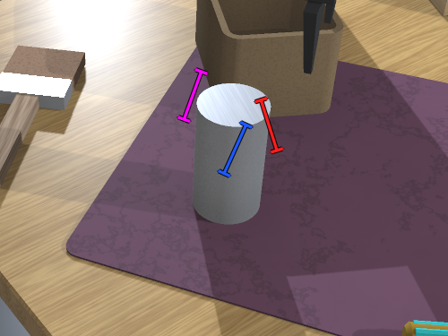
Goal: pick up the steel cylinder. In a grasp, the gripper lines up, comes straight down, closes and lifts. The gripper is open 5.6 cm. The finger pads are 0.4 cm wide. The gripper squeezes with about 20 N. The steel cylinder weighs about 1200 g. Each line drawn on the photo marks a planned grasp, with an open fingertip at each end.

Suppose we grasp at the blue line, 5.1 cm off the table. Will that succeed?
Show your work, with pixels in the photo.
Open fingertips: [224, 173] and [246, 124]
Way in: clear.
The fingers overlap it by 3.5 cm from their tips.
Width at the pads: 4.8 cm
Once gripped, the pads press on it about 5° from head-on.
Weight: about 1200 g
Center of mass: [229, 154], 0.4 cm horizontally from the middle of where it's gripped
The pads can hold that.
Answer: Yes.
